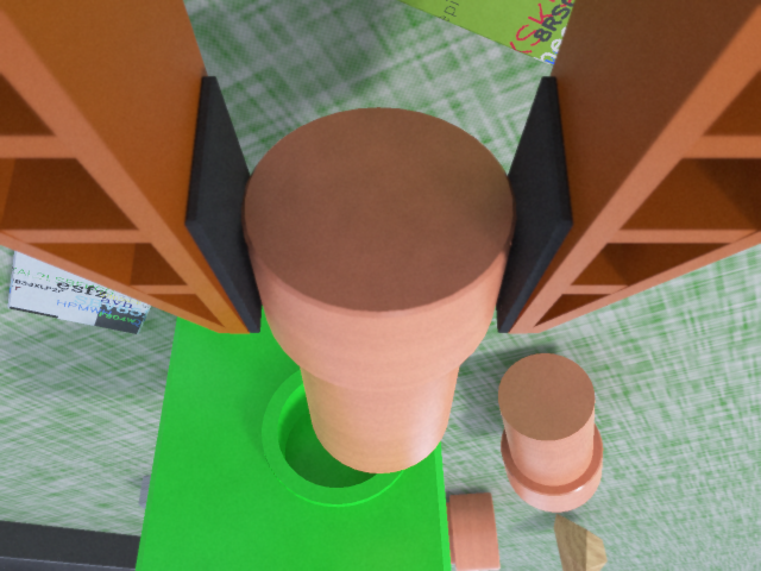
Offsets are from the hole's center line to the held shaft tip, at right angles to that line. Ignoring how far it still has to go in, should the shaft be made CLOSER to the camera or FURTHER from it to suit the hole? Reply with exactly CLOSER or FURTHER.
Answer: FURTHER
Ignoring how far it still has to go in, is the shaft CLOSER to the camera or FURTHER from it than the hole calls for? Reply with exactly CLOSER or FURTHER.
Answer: CLOSER
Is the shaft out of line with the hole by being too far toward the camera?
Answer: Yes
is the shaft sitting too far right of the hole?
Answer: yes
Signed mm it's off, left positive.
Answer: -9 mm
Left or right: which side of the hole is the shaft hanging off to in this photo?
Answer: right
